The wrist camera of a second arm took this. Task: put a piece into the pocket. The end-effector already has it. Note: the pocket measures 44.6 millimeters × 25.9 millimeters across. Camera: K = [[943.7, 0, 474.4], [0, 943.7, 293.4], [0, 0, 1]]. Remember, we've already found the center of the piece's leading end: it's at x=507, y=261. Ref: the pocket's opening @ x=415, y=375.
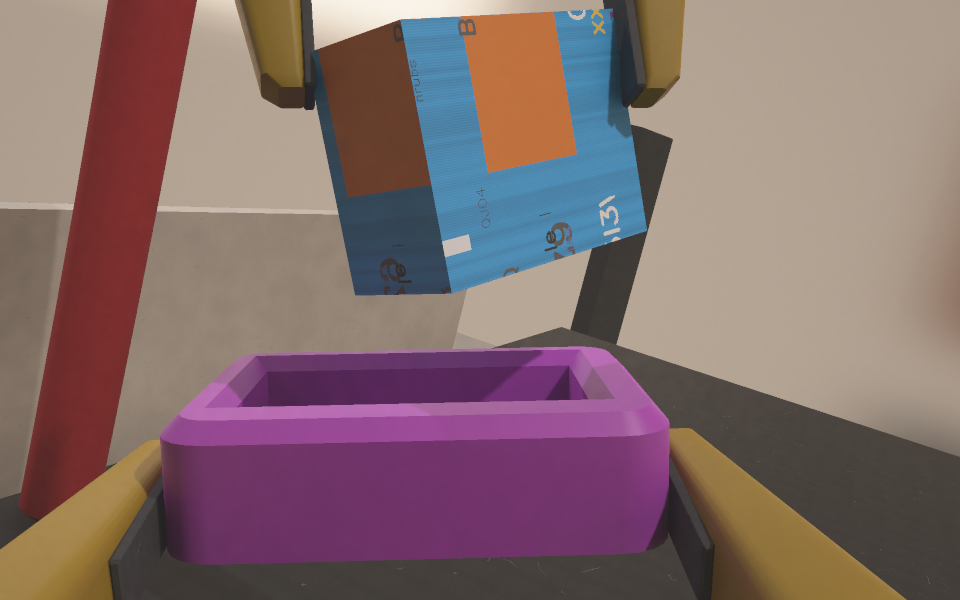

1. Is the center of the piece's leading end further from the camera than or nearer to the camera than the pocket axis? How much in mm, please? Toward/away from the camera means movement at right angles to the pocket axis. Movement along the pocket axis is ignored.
nearer, 1.8 mm
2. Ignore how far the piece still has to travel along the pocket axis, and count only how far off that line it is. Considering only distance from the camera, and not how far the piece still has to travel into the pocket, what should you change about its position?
Move it farther from the camera
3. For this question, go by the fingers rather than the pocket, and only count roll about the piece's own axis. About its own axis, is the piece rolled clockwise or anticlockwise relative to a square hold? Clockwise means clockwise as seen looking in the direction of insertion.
anticlockwise
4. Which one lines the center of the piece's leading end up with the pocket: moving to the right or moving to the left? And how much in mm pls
left, 12.5 mm
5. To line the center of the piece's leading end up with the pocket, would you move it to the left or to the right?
left
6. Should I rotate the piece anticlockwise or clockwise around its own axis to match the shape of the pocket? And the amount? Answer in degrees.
clockwise, 42 degrees
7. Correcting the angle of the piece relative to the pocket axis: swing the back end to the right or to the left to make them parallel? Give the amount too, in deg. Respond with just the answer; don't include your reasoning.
right, 9 degrees
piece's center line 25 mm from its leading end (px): x=473, y=68
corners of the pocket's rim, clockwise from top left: x=266, y=358, x=568, y=352, x=595, y=395, x=225, y=403
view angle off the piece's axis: 83 degrees
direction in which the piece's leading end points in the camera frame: [0.18, 0.97, 0.15]
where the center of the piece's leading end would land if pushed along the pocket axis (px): x=509, y=376
